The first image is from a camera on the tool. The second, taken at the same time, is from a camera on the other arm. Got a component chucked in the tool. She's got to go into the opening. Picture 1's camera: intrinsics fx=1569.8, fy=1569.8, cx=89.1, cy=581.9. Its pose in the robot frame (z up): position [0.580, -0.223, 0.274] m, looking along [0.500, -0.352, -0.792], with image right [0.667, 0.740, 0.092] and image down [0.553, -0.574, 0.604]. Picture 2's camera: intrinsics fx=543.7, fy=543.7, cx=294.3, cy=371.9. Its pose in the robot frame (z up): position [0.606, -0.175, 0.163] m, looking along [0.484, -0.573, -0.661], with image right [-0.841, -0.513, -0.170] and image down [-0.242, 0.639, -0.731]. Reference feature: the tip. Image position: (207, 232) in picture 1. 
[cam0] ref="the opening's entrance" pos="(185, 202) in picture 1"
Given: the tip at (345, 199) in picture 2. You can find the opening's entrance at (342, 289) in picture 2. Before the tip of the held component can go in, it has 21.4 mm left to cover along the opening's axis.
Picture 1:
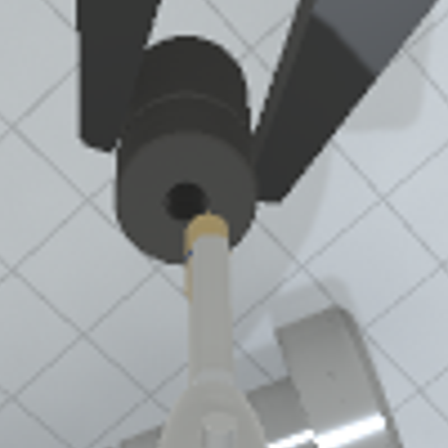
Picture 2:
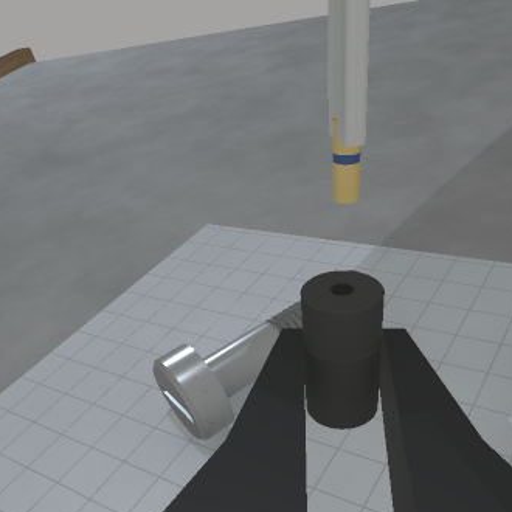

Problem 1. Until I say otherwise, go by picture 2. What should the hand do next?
Move the component 1 mm left and 7 mm to the far side. Then guide it straight in.
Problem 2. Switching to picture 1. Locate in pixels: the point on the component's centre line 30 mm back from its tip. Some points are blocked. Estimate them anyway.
(210, 385)
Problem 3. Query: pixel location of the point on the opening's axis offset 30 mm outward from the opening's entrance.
(187, 330)
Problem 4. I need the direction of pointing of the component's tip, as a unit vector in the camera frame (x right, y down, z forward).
[0.05, -0.63, 0.77]
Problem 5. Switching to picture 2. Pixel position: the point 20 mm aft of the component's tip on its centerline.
(347, 64)
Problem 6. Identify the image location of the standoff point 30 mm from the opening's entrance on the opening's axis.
(342, 133)
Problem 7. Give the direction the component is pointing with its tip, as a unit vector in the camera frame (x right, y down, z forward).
[0.05, 0.79, 0.61]
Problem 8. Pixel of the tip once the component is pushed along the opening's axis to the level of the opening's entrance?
(345, 307)
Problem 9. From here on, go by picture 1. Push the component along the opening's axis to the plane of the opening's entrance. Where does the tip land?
(204, 147)
